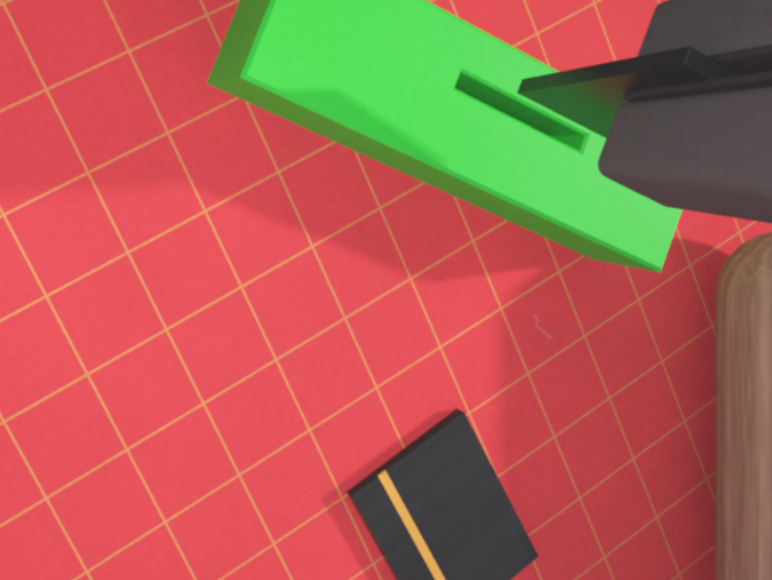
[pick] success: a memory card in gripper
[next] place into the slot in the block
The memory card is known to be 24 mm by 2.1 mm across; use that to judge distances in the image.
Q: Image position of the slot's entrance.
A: (523, 112)
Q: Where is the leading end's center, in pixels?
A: (588, 122)
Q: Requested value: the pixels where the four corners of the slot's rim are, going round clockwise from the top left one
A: (462, 71), (587, 135), (581, 151), (455, 88)
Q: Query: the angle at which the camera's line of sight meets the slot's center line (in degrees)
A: 36
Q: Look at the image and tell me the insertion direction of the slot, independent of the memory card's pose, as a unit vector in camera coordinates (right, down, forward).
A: [-0.33, -0.05, 0.94]
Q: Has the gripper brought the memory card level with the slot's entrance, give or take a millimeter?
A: no
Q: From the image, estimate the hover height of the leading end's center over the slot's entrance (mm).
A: 11
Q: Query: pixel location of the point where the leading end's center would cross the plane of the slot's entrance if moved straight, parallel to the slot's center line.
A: (537, 122)
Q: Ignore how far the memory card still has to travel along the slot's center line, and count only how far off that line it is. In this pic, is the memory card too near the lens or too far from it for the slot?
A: Too far
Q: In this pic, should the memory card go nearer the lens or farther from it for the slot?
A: Nearer
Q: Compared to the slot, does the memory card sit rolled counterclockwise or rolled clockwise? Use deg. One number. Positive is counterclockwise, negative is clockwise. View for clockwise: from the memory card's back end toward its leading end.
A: -1
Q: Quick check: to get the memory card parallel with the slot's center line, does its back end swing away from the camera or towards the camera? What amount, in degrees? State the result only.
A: 5° away
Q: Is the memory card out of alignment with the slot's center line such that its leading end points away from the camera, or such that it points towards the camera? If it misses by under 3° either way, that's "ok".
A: away
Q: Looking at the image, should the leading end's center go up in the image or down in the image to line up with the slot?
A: up
